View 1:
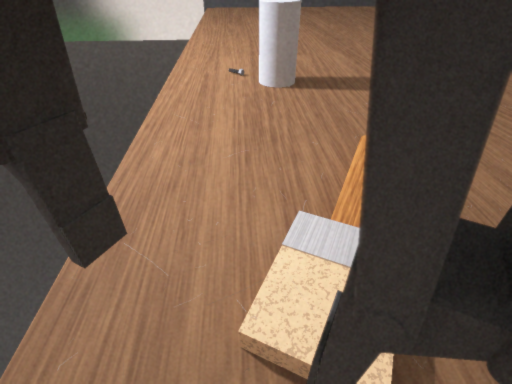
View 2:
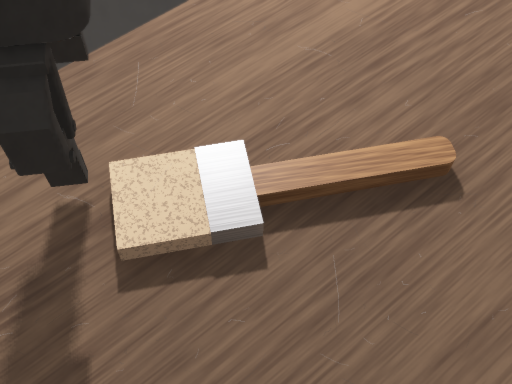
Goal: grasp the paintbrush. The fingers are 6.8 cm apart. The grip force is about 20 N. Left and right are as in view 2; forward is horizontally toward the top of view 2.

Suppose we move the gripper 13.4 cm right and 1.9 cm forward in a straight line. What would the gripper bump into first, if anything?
Nothing
